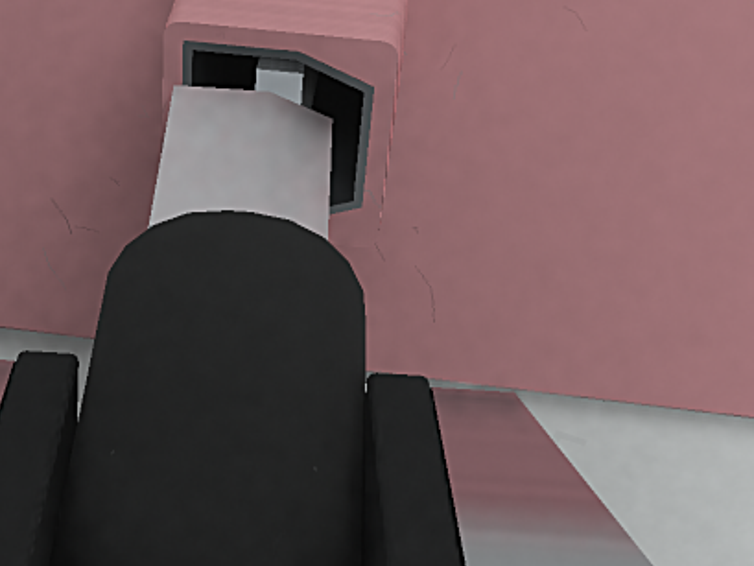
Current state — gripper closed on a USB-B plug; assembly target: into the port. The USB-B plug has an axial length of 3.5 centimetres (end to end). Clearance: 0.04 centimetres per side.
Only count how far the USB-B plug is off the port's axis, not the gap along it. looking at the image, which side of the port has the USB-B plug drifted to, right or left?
left

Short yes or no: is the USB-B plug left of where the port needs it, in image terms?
Yes

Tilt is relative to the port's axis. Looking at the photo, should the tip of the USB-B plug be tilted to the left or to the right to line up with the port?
To the right.

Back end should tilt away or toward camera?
away

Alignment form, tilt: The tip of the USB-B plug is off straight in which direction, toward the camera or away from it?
The tip is off straight by 2.3° away from the camera.

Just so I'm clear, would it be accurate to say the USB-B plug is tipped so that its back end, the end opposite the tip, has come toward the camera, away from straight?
Yes
